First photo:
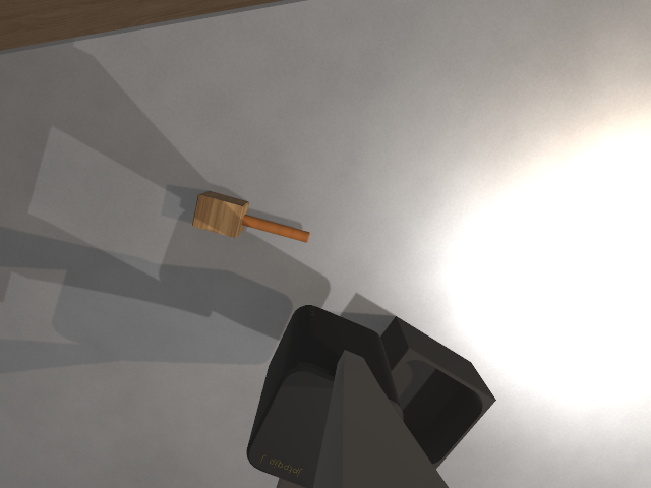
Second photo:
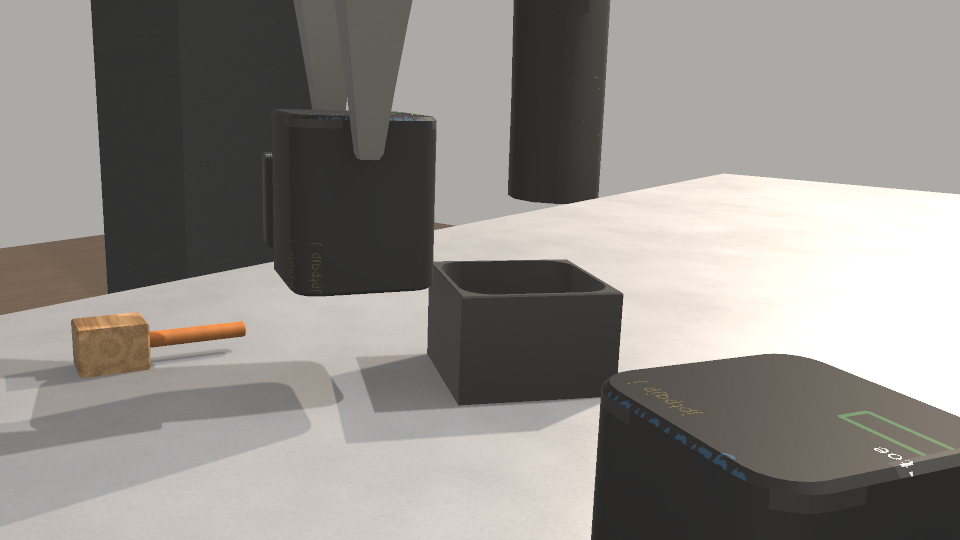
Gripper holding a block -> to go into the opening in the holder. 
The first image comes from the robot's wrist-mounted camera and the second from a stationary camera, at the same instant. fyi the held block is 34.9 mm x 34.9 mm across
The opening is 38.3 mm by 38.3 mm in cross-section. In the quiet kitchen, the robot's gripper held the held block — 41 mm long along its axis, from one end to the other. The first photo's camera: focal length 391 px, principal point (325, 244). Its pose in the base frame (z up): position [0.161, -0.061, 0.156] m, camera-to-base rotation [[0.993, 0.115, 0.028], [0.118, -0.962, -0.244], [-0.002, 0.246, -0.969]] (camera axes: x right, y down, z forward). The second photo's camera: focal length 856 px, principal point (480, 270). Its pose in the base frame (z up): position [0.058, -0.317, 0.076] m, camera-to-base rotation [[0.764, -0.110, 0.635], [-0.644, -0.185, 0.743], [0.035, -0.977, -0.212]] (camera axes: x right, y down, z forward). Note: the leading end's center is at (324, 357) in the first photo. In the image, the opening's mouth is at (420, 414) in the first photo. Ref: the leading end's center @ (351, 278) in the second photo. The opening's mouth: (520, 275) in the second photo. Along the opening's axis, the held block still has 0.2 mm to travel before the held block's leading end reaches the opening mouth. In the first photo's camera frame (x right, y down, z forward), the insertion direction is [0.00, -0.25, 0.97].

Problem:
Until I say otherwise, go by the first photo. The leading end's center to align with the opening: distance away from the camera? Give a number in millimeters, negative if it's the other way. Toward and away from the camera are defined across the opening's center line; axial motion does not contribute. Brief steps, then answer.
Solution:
The first photo: leading end at (324, 357), opening at (420, 414)
The second photo: leading end at (351, 278), opening at (520, 275)
Let g be the gap along the axis, d the offset away from the first photo's camera, and s the offset to the right in the first photo
s ≈ -31.3 mm
In the first photo it looks -27.4 mm out along the axis: 0.64 g + 0.76 d + 0.11 s = -27.4
In the second photo it looks -2.6 mm out along the axis: 0.98 g - 0.1 d + 0.19 s = -2.6
Solving: g = 0.2 mm, d = -31.7 mm
Answer: 31.7

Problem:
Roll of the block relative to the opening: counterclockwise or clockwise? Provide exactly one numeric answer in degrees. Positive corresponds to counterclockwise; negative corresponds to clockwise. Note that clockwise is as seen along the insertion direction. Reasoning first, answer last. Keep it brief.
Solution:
Across its leading end, its midline runs from (283, 340) to (365, 373)
Matched to the opening, that would run from (286, 334) to (361, 378)
So it's rolled about 8° counterclockwise
Answer: 8
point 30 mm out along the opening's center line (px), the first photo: (443, 479)
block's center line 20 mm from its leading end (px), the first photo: (324, 390)
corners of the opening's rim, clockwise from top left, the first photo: (409, 352), (491, 401), (431, 471), (351, 427)
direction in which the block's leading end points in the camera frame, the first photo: [0.00, -0.25, 0.97]
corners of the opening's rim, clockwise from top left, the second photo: (435, 262), (564, 260), (616, 291), (466, 295)
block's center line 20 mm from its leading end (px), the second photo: (351, 199)
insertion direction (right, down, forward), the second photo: [-0.04, 0.98, 0.21]
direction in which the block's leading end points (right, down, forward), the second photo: [-0.04, 0.98, 0.21]
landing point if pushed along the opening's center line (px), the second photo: (351, 278)
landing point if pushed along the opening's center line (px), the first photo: (324, 357)
